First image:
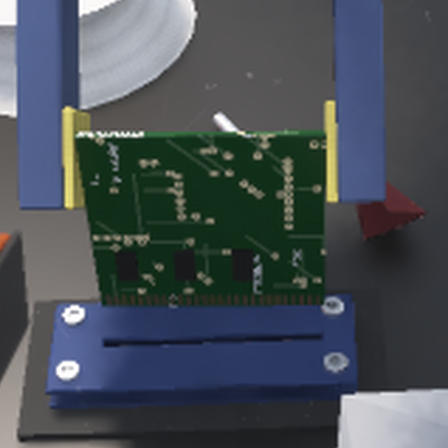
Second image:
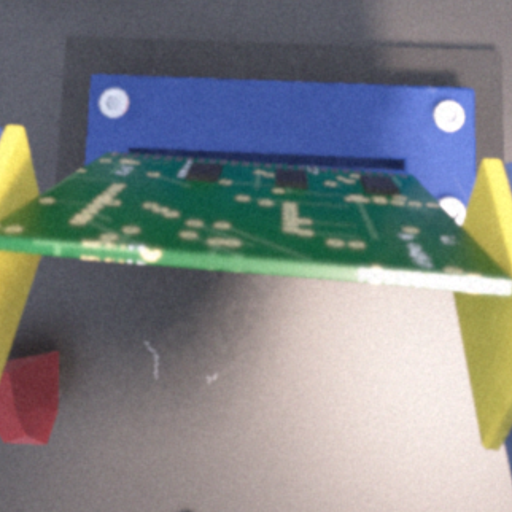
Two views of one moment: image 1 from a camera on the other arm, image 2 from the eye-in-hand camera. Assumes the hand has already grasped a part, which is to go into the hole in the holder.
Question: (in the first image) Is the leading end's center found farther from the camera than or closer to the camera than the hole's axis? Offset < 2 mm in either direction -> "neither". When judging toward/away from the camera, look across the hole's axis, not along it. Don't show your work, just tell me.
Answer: neither
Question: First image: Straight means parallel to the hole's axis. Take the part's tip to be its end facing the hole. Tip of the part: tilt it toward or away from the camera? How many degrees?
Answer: Away, 2°
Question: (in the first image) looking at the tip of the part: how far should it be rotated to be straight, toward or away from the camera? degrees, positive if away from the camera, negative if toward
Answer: +2°
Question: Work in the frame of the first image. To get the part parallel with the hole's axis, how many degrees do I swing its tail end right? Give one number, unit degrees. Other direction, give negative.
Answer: -1
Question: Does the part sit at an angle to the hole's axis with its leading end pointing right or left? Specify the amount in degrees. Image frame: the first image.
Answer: Left, 1°
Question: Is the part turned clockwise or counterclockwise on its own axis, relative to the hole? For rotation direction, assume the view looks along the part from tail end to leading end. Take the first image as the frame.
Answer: Clockwise
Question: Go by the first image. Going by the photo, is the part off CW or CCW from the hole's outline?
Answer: It's off 2° CW.
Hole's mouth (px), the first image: [212, 338]
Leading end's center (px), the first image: [213, 304]
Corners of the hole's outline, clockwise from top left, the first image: [104, 339], [320, 331], [321, 338], [104, 345]
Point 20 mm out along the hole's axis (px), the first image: [206, 287]
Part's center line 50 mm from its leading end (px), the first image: [201, 151]
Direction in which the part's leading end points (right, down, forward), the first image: [0.01, 0.69, 0.72]
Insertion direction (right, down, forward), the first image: [0.02, 0.66, 0.75]
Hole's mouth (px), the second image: [264, 159]
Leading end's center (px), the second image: [257, 167]
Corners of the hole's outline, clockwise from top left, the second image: [128, 147], [404, 159], [404, 170], [127, 159]
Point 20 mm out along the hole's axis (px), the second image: [263, 174]
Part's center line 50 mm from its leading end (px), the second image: [240, 249]
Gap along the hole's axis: 14 mm
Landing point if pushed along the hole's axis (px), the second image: [258, 156]
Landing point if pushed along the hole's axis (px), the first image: [217, 339]
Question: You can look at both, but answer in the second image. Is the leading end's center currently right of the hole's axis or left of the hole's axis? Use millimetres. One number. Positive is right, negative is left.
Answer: -1
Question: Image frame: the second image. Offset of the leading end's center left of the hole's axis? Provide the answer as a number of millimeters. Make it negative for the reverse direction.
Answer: 1
